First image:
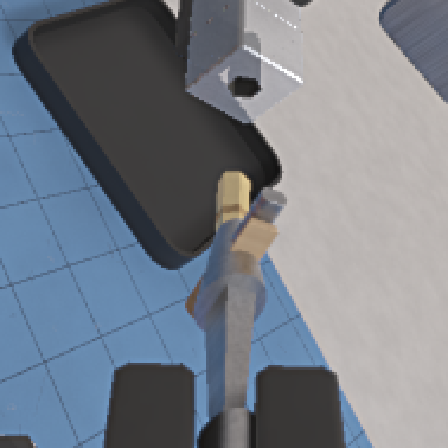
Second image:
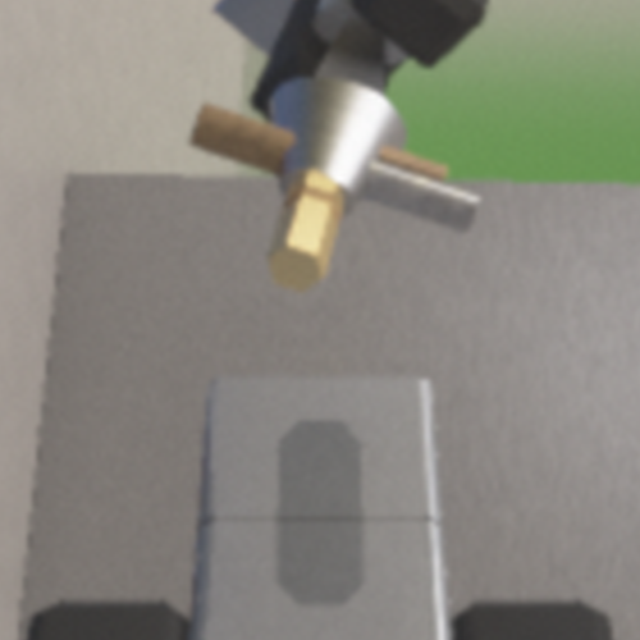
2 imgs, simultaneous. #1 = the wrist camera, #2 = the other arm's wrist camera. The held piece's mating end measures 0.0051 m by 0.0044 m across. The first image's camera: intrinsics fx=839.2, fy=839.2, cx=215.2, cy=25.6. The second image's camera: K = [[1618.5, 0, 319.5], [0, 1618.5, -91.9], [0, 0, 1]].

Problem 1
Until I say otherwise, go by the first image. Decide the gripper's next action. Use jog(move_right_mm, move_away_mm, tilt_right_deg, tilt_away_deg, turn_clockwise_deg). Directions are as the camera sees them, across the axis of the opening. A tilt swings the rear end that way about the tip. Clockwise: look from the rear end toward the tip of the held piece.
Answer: jog(1.4, -1.5, 0, 12, 16)
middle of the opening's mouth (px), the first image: (244, 87)
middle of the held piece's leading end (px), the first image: (233, 181)
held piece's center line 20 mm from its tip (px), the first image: (230, 280)
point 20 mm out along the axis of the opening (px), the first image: (242, 183)
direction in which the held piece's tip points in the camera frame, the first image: [0.04, -0.54, 0.84]
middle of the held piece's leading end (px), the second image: (295, 269)
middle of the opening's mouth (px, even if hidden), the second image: (320, 447)
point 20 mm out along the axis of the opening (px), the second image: (320, 257)
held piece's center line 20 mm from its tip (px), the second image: (331, 144)
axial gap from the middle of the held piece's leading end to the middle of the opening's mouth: 18.7 mm
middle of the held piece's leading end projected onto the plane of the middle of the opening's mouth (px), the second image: (291, 448)
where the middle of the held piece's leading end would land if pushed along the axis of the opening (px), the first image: (236, 93)
